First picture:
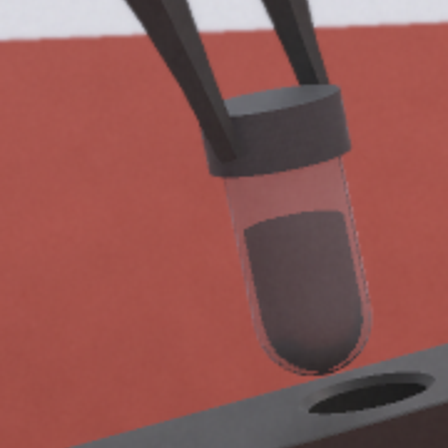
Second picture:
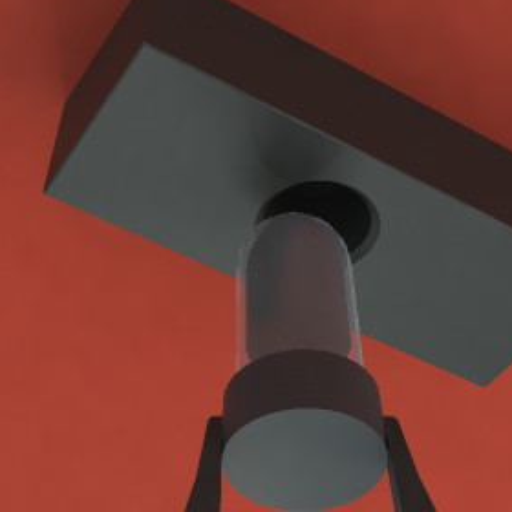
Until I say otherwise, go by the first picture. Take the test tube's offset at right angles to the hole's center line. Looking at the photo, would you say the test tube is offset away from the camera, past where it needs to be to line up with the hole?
No
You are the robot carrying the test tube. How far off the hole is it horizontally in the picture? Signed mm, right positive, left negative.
-6.8 mm
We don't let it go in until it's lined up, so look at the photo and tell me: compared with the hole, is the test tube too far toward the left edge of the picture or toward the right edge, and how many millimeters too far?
Toward the left edge, 6.8 mm
